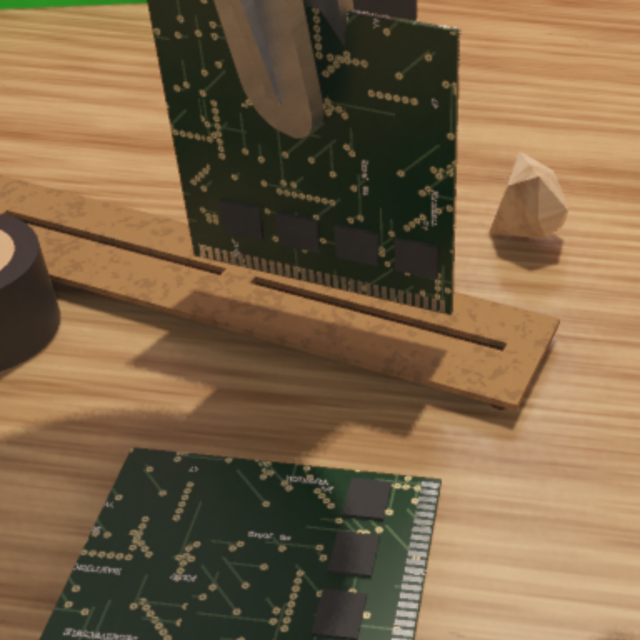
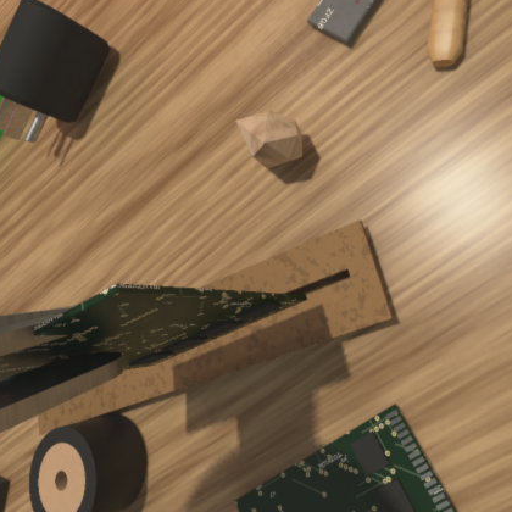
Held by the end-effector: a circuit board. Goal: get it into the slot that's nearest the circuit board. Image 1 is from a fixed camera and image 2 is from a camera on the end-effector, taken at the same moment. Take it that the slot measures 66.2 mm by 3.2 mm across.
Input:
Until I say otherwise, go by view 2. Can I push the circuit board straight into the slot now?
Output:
Not yet. Turn the circuit board 2° clockwise, as seen from its back end. Shift the circuit board 8.3 mm up in the image and 9.2 mm toward the camera. Then slide it straight in.
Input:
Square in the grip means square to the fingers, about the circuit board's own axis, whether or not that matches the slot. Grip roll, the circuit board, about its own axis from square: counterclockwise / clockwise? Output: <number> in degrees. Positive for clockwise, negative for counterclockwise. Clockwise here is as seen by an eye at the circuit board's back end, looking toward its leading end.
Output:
-18
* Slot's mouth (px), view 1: x=375, y=312
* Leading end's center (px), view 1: x=320, y=283
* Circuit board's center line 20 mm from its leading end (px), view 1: x=314, y=210
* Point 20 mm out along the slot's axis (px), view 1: x=372, y=243
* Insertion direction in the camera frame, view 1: [-0.03, 0.72, 0.69]
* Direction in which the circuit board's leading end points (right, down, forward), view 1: [-0.03, 0.73, 0.69]
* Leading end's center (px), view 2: x=224, y=332
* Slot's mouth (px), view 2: x=264, y=305
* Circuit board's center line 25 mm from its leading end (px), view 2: x=165, y=337
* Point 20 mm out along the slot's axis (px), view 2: x=226, y=305
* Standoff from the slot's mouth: 9.3 mm
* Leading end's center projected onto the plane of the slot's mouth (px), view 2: x=242, y=331
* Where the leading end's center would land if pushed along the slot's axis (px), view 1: x=323, y=314
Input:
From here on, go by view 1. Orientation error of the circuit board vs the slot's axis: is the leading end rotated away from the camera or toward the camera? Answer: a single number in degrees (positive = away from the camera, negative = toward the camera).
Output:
0
